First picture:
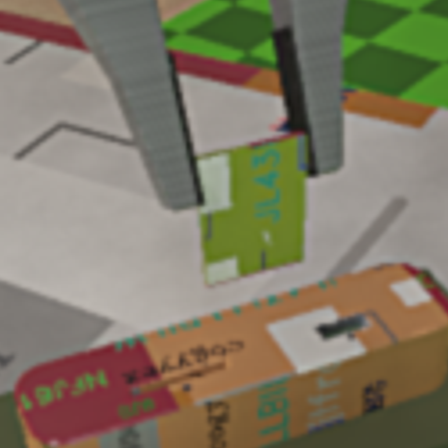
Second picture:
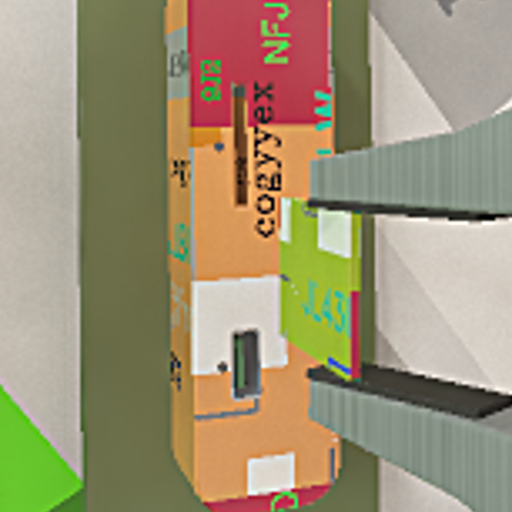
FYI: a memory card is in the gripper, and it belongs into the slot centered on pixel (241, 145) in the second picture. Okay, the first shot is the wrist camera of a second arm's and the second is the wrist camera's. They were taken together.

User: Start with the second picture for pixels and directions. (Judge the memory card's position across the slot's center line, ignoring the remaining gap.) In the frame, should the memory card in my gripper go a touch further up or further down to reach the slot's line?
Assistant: up
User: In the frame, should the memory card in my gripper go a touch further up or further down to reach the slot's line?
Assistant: up
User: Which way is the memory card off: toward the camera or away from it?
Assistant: Away from the camera, 6.3 mm.
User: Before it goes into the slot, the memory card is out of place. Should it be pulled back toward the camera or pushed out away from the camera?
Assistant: Pulled back
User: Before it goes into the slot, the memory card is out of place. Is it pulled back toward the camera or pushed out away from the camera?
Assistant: Pushed out
